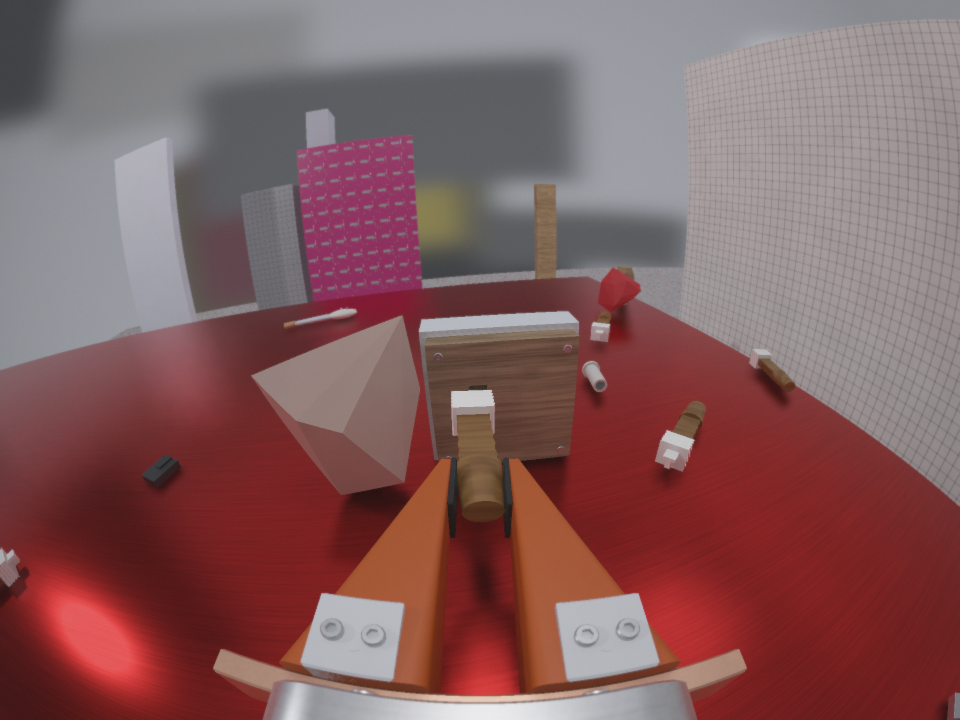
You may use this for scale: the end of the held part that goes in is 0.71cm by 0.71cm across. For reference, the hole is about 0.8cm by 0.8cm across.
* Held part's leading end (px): (470, 397)
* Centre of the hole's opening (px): (478, 393)
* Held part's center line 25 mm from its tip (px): (474, 430)
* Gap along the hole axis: 9 mm
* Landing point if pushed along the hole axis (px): (469, 388)
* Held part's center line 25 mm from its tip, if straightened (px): (474, 430)
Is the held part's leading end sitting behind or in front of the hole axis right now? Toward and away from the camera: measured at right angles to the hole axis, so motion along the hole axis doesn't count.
In front
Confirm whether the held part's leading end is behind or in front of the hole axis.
In front
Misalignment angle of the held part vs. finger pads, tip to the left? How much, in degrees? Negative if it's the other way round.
+4
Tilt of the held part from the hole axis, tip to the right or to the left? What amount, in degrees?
0°
